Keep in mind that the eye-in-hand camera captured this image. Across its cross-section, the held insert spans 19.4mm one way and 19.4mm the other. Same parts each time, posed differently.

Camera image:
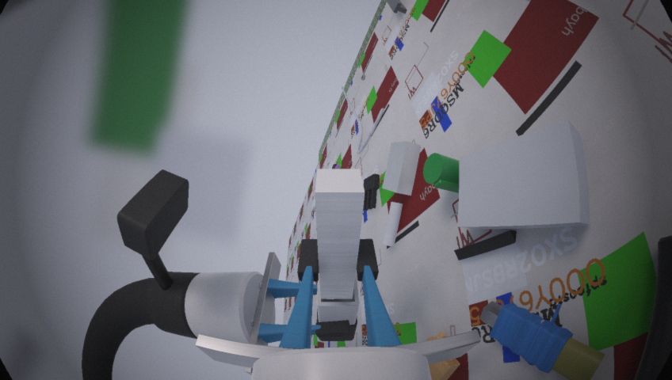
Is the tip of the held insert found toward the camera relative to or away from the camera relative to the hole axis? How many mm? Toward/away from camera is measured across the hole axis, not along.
0 mm
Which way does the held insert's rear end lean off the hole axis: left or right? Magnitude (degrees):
0.0°
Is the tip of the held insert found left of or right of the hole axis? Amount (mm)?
1 mm left
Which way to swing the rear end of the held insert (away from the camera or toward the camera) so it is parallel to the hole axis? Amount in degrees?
0.0°
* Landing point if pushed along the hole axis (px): (336, 288)

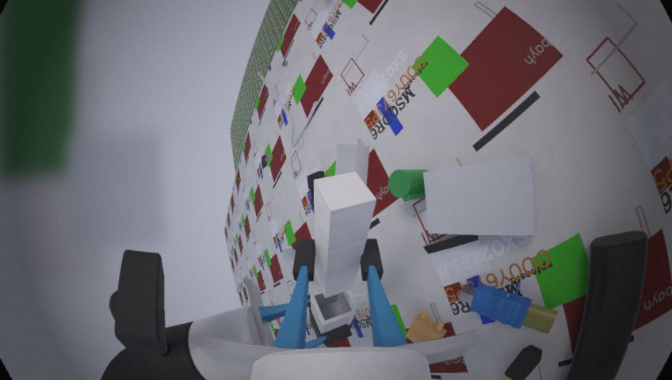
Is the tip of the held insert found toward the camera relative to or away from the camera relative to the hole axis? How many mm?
7 mm away
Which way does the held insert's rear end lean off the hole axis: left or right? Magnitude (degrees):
0.6° left
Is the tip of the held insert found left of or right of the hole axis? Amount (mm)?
2 mm left
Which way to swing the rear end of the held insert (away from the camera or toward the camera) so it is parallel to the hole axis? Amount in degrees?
0.1° away
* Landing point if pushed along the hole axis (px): (331, 294)

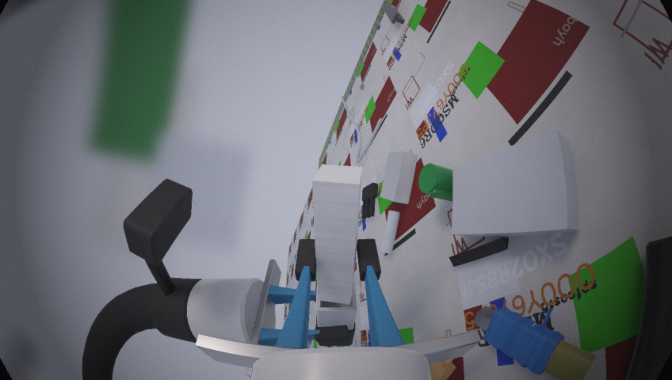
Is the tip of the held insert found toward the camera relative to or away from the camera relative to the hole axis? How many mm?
4 mm toward
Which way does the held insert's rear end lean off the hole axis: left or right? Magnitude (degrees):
0.3° left
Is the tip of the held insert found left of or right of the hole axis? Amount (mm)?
0 mm
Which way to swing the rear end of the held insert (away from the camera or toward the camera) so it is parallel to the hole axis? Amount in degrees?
4.3° toward
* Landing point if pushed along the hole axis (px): (336, 298)

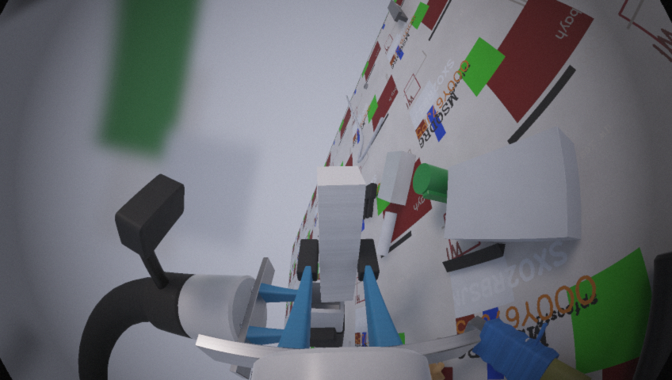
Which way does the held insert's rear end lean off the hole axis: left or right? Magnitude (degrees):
0.3° right
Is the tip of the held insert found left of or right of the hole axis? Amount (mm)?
8 mm right
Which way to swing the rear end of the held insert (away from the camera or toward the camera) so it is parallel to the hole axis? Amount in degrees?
2.7° toward
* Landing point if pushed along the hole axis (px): (335, 295)

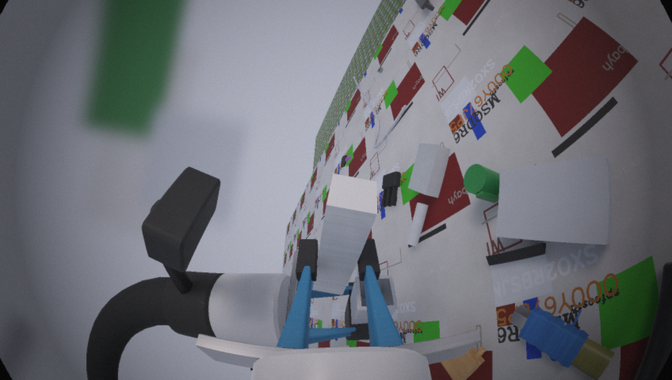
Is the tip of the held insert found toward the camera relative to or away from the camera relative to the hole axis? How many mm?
0 mm
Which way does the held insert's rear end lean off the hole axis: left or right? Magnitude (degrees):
5.8° right
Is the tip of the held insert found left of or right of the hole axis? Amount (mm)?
32 mm left
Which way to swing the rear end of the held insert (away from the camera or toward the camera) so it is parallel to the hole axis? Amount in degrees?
4.4° away
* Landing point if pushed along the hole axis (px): (329, 281)

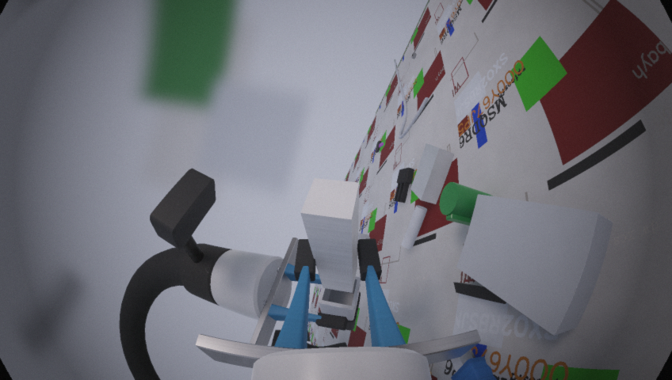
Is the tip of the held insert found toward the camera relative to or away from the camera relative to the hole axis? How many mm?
3 mm away
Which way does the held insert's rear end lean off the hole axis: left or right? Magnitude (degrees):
1.6° left
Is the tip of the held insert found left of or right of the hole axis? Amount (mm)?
1 mm right
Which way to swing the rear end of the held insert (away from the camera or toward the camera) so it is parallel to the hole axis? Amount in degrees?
2.5° away
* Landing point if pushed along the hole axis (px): (341, 286)

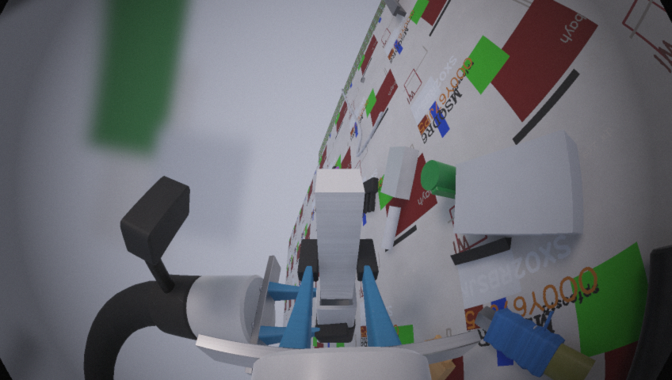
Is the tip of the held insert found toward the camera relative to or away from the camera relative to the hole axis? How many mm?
0 mm
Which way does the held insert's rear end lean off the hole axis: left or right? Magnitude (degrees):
0.0°
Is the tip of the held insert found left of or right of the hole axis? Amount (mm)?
0 mm
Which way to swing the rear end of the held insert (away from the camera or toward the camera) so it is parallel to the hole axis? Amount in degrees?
0.0°
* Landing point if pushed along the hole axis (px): (336, 292)

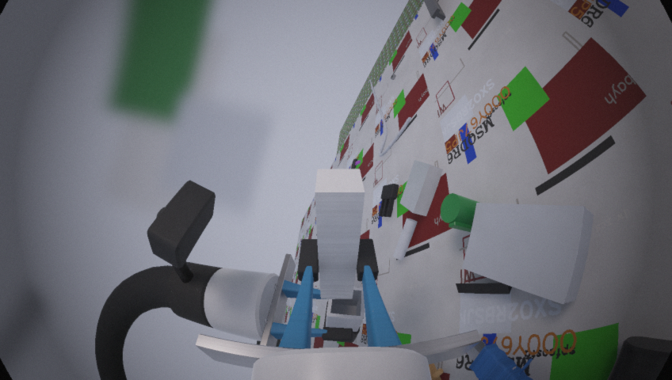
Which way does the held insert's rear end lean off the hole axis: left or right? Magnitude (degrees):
3.6° left
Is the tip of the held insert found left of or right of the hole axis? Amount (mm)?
9 mm left
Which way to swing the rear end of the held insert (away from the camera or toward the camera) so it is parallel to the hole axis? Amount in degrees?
4.7° toward
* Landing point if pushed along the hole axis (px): (334, 300)
